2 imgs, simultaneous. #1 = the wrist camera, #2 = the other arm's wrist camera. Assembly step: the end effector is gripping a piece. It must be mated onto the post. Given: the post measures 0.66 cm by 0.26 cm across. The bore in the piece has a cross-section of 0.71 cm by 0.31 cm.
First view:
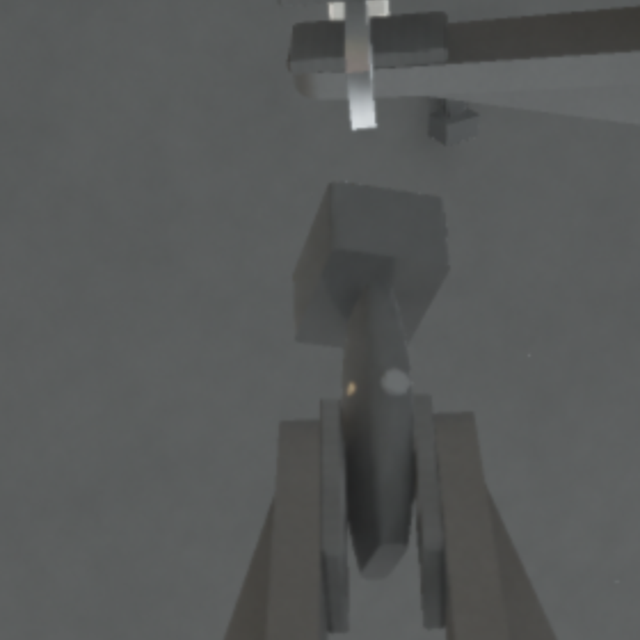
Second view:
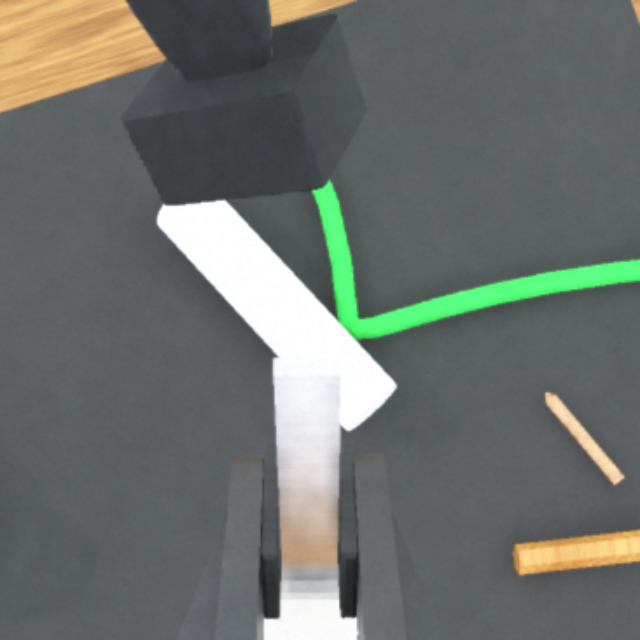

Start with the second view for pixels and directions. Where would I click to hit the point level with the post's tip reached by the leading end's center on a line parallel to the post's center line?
(274, 364)

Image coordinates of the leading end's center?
(265, 159)

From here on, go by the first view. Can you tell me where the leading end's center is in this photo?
(365, 237)

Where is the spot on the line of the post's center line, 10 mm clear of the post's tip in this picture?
(363, 147)

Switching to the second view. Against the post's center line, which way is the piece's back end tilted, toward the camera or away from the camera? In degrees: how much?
1 degree away

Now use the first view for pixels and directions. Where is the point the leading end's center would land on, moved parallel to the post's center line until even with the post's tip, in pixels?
(361, 127)

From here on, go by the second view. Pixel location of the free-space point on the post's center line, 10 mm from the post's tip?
(306, 280)

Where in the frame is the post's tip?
(307, 366)

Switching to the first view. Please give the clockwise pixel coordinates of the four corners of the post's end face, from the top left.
(346, 73), (370, 70), (375, 126), (352, 128)

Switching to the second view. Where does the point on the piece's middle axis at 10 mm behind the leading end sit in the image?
(218, 44)

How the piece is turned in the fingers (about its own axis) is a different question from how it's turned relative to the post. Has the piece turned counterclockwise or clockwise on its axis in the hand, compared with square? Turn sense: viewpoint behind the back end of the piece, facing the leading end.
Clockwise

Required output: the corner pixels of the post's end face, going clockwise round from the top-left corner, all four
(274, 358), (340, 357), (341, 374), (273, 375)

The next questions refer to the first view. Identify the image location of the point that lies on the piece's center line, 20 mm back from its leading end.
(375, 411)

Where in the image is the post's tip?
(361, 100)

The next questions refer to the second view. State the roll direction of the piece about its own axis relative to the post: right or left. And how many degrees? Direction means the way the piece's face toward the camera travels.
21 degrees left

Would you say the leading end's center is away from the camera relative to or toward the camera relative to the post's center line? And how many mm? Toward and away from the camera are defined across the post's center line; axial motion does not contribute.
0.4 mm away

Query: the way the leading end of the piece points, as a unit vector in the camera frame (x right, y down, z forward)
[0.34, 0.64, 0.69]

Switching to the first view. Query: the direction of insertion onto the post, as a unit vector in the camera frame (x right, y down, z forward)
[-0.01, -0.70, 0.72]

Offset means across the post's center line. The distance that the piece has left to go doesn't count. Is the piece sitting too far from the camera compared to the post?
Yes

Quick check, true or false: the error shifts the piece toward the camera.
False
